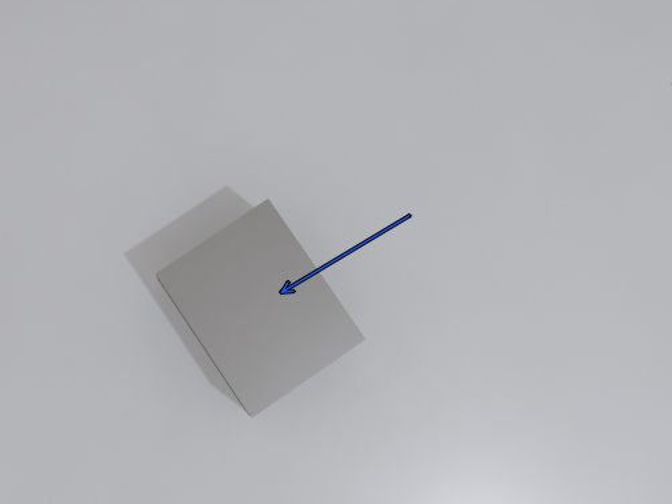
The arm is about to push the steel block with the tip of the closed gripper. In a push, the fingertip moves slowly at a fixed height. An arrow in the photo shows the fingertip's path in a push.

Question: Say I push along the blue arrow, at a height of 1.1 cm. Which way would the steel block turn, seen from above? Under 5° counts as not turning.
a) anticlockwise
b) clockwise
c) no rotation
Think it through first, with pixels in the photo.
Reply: The push goes from (409, 215) to (281, 292).
In the photo, it goes mostly left.
The center of mass is at (256, 308).
The push's line passes through the center of mass.
Pushing left, through the center of mass, slides it with almost no turn.
Answer: c
